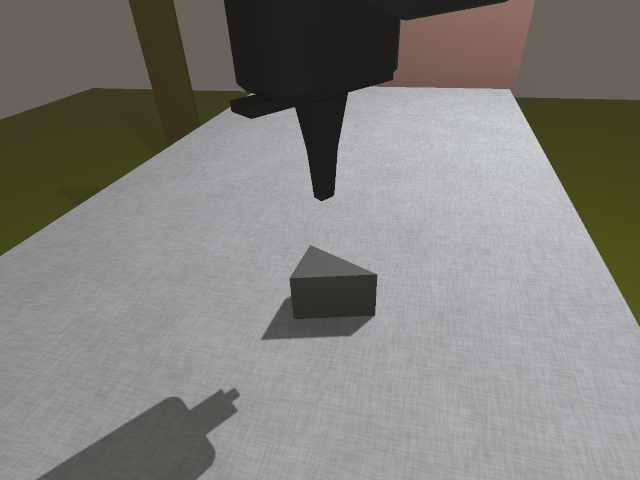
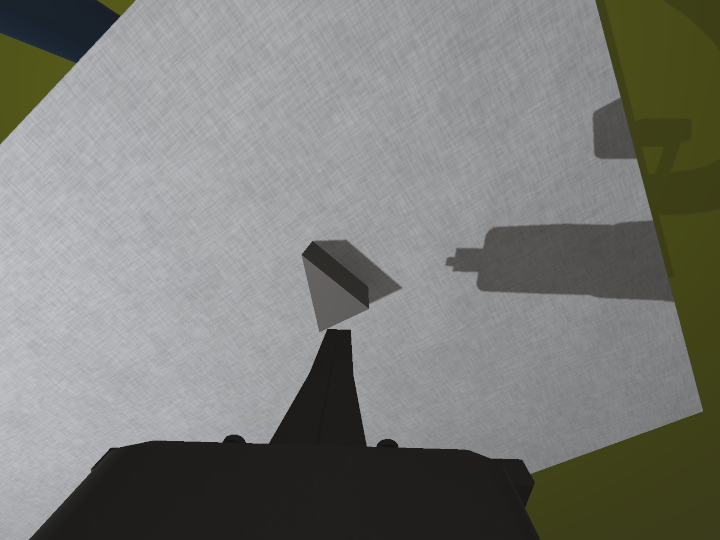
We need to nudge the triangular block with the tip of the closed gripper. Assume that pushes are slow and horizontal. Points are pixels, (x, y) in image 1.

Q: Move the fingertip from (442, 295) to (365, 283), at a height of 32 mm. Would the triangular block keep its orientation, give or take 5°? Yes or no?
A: Yes

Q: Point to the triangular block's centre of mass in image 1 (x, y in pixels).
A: (325, 286)
